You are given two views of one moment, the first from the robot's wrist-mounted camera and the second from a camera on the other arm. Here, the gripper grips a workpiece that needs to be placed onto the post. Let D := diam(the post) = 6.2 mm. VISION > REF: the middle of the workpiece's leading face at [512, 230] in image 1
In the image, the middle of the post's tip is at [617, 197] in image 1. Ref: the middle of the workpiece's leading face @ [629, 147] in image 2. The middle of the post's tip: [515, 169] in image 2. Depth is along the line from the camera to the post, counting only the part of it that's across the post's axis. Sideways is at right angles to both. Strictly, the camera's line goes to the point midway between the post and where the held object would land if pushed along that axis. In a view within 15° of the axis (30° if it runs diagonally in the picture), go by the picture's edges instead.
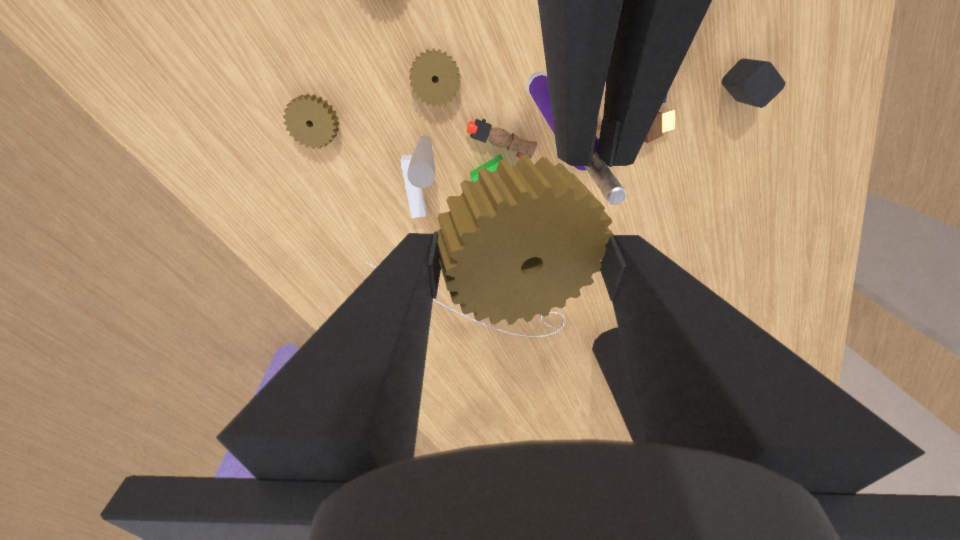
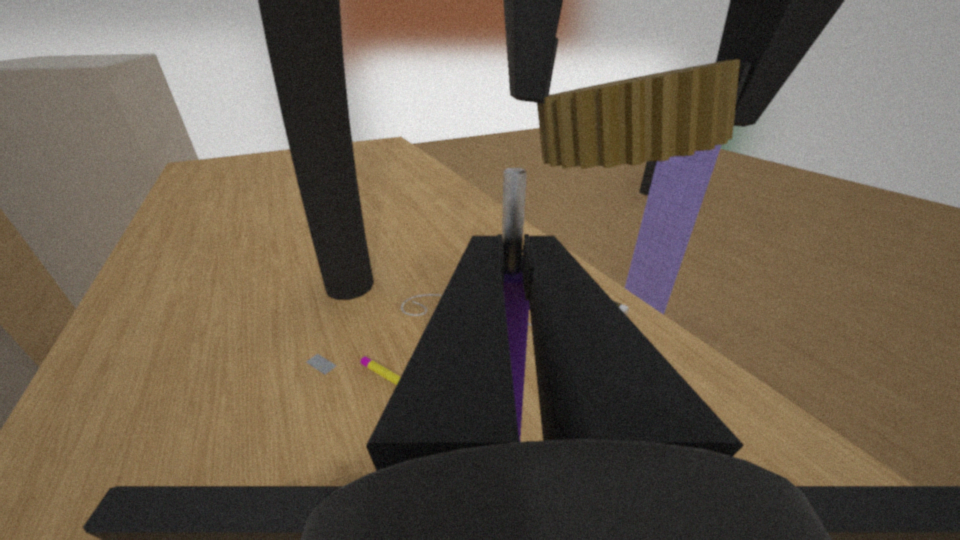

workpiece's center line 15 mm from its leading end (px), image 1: [529, 260]
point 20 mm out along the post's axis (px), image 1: [643, 234]
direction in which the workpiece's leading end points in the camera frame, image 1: [-0.26, -0.65, 0.71]
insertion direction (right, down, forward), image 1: [-0.08, -0.66, 0.75]
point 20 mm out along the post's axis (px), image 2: [518, 86]
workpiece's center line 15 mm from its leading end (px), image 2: [628, 89]
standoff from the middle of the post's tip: 4.5 mm
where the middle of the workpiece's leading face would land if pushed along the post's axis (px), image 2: [626, 163]
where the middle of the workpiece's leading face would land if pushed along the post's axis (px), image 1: [510, 222]
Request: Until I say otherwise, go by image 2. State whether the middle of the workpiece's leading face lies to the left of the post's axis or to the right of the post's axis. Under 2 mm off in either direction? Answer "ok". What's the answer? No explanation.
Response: right
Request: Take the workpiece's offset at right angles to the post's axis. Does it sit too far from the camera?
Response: Yes.
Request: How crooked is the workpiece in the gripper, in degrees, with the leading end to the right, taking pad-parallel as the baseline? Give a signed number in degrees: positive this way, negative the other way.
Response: 16
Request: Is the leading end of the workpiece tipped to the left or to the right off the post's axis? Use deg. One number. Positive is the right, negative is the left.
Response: 10
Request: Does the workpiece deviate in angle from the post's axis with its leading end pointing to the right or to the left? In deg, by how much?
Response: right, 10 deg
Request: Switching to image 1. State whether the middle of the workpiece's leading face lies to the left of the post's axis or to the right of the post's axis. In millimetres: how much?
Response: left, 32.8 mm
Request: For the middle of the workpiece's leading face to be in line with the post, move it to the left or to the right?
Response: right
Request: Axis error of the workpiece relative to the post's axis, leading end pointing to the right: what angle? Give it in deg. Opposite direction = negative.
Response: -8
